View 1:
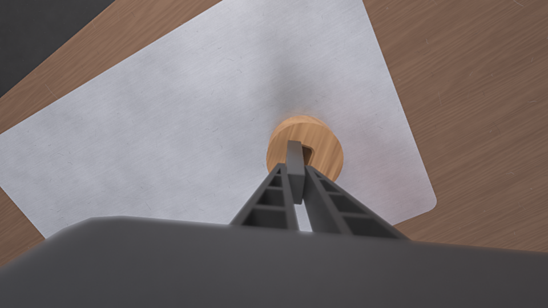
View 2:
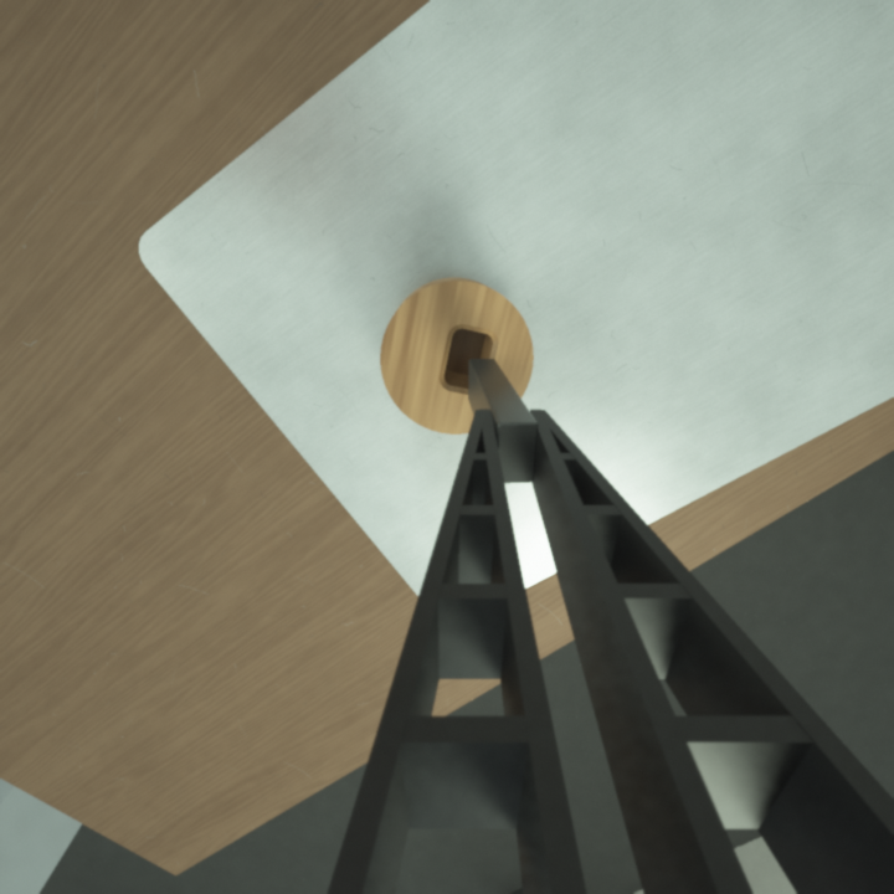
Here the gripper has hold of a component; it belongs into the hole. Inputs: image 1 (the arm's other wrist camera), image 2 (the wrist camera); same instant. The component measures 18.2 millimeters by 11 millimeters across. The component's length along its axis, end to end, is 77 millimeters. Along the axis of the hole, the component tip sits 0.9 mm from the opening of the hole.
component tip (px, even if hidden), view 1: (293, 151)
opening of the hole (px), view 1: (298, 160)
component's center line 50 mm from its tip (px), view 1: (293, 172)
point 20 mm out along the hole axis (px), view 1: (300, 169)
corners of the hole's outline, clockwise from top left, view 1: (293, 143), (313, 150), (303, 176), (284, 170)
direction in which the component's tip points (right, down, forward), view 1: [0.06, -0.28, 0.96]
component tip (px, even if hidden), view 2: (481, 379)
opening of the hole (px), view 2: (468, 361)
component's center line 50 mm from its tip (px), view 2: (500, 420)
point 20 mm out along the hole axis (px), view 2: (471, 371)
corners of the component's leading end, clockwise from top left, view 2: (470, 359), (494, 359), (492, 399), (469, 399)
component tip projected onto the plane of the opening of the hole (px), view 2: (481, 379)
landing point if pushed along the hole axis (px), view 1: (293, 150)
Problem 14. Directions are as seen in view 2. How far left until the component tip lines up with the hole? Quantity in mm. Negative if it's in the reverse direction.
5.6
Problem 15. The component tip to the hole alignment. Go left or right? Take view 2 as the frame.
left
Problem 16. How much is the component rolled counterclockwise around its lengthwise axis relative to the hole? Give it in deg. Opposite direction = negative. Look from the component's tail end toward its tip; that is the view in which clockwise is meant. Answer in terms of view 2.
12
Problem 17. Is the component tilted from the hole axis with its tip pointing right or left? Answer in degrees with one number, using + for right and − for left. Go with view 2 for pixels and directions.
-2
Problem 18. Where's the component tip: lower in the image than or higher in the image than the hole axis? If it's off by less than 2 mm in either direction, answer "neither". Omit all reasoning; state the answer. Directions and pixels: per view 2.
lower
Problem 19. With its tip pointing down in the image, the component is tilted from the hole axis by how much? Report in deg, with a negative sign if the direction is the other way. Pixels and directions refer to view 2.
-1
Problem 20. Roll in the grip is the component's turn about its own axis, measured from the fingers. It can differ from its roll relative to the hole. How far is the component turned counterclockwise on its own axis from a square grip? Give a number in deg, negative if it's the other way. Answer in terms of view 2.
0
